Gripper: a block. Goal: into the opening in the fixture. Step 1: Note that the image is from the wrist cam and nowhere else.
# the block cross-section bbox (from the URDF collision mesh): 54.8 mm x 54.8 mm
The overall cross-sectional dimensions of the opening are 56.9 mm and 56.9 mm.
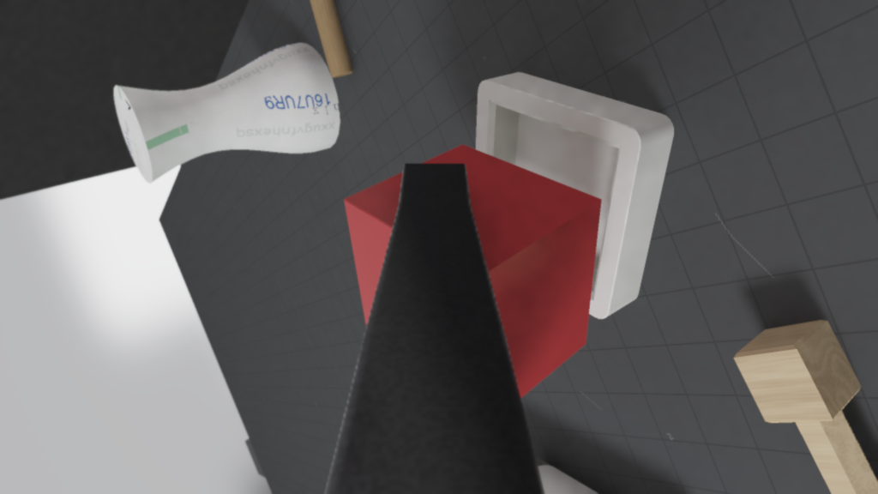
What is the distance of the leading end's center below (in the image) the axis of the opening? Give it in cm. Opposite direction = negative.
1.23

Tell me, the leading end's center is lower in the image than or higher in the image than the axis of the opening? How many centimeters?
1.23 cm lower

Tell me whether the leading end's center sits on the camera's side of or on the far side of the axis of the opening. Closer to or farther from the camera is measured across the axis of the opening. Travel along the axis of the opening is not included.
Camera's side

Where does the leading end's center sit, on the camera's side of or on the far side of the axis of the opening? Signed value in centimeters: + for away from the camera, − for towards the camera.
-1.42

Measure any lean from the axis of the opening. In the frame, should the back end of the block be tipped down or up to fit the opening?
up
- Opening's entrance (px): (540, 198)
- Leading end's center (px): (524, 242)
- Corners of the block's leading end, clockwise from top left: (463, 144), (602, 198), (586, 343), (468, 274)
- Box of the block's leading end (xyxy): [463, 144, 602, 343]
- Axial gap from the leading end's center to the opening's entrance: 2.78 cm
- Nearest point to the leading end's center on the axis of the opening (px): (485, 220)
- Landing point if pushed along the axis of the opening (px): (579, 217)
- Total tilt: 6°
